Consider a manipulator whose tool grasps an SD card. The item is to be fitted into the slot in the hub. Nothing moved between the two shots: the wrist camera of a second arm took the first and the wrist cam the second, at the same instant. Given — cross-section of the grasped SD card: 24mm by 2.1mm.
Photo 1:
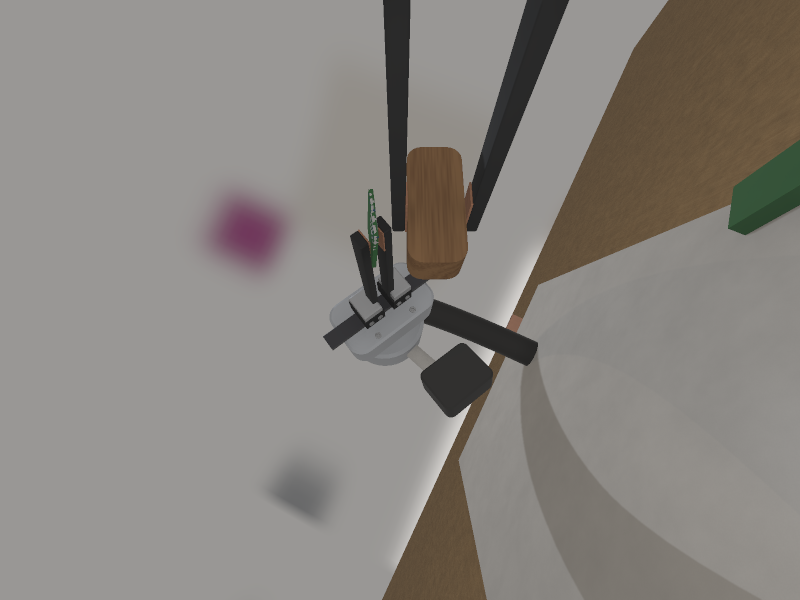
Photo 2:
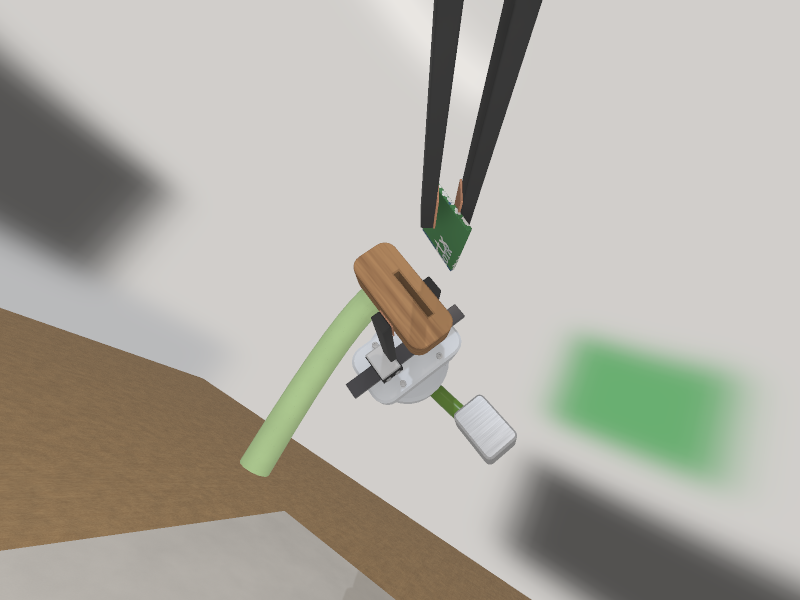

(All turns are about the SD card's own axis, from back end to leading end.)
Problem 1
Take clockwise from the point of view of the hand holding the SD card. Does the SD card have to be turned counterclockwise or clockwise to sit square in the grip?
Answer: Clockwise
